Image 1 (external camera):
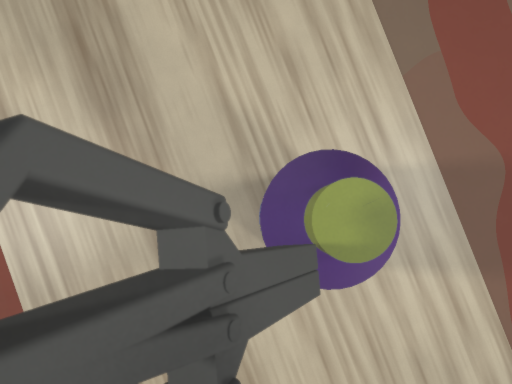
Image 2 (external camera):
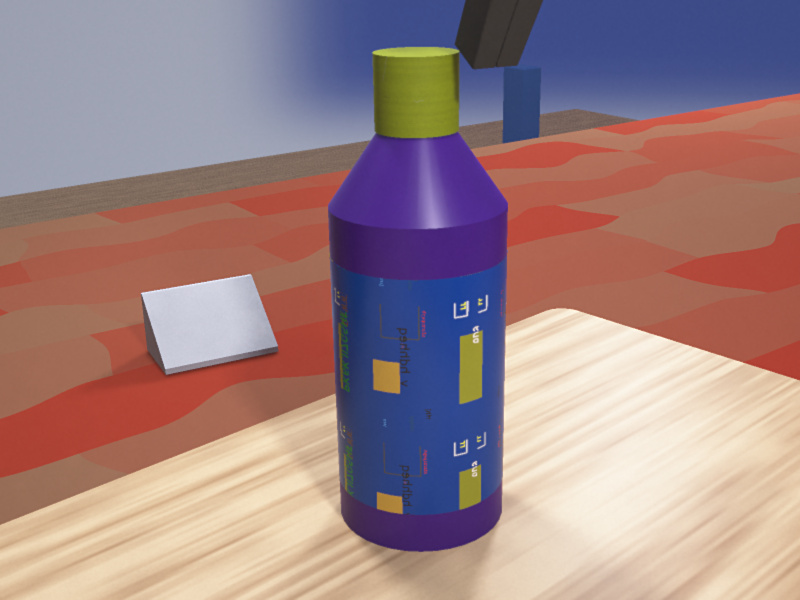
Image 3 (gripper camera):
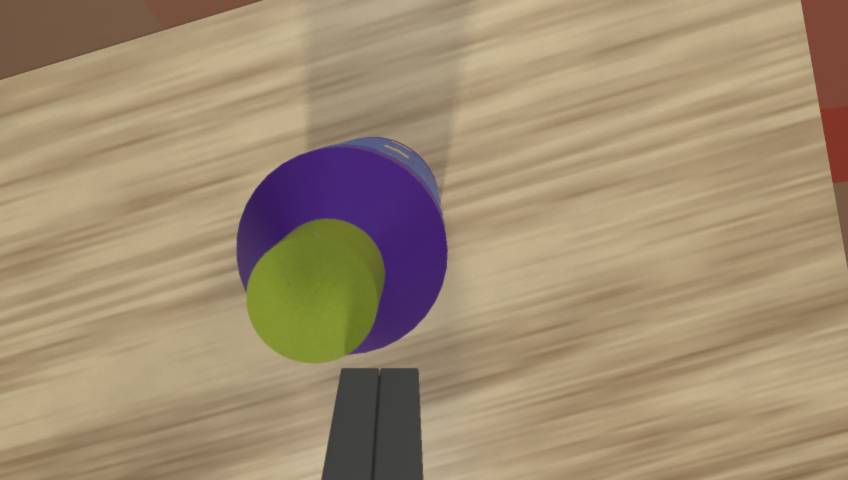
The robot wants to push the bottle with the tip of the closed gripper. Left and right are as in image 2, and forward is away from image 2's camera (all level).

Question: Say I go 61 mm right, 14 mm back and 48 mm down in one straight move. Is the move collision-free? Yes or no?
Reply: Yes
